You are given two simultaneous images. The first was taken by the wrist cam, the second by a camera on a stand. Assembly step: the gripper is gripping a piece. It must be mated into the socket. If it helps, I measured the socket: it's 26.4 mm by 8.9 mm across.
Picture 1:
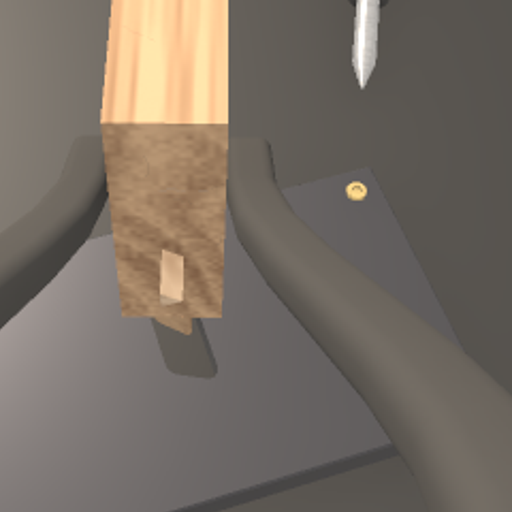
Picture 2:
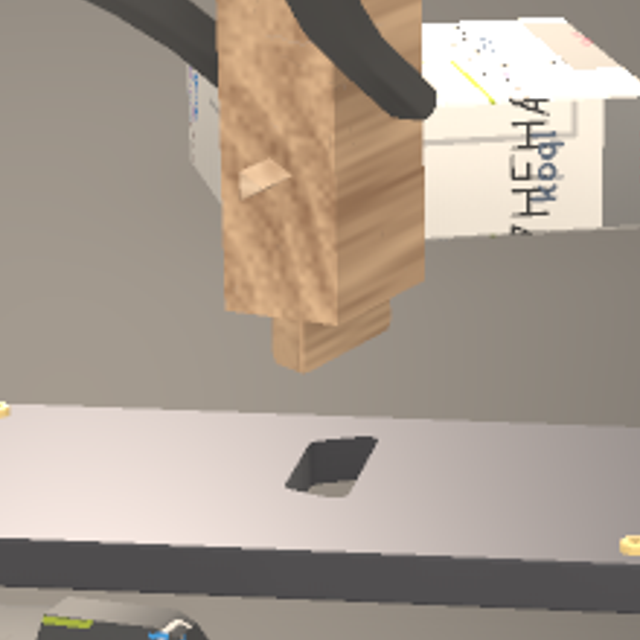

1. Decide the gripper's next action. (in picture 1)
Turn the piece 18° counterclockwise, as seen from its top. Then slide it straight in.
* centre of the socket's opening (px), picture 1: [175, 319]
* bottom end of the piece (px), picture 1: [174, 275]
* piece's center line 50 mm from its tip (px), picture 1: [168, 86]
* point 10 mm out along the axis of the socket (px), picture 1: [174, 291]
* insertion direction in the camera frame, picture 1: [0.00, 0.63, 0.78]
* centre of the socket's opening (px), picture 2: [330, 465]
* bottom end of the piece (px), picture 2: [327, 348]
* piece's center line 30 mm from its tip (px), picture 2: [322, 117]
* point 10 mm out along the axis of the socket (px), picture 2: [328, 391]
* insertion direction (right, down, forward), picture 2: [0.00, 0.93, 0.37]
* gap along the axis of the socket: 15.9 mm
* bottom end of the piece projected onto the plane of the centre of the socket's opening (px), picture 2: [329, 466]
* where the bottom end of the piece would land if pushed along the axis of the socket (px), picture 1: [176, 320]
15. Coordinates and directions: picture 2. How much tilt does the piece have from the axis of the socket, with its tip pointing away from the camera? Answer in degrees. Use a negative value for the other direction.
0
